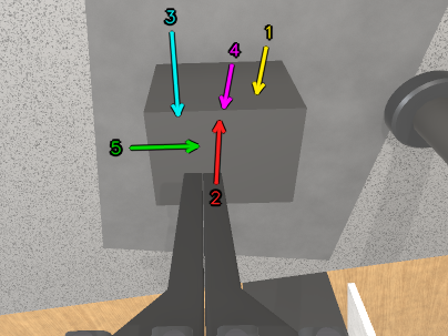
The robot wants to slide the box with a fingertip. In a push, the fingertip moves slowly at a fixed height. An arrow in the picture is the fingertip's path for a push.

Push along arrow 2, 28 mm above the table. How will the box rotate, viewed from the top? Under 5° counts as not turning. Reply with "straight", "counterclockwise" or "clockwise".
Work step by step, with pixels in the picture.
The push goes from [216, 182] to [219, 122].
In the picture, it goes mostly up.
The center of mass is at [221, 130]. Projected to the push's height, it's at [220, 120].
The push's line passes through the center of mass.
Pushing up, through the center of mass, slides it with almost no turn.
Answer: straight
